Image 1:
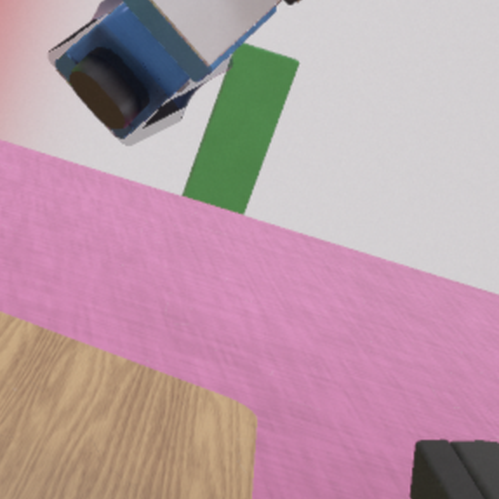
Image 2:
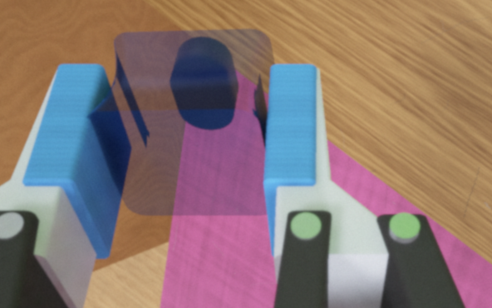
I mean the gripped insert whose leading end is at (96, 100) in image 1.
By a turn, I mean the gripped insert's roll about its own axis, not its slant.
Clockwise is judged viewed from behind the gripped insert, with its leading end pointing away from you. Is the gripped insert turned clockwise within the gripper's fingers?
No

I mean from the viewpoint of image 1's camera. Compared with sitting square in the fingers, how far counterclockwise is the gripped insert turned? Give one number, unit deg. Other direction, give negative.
-5

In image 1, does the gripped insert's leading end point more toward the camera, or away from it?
Toward

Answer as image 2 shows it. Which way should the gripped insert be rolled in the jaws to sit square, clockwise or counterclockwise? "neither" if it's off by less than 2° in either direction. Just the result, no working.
Clockwise

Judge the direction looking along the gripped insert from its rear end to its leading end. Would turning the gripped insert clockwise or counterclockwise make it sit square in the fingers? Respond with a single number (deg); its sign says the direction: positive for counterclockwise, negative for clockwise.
-5
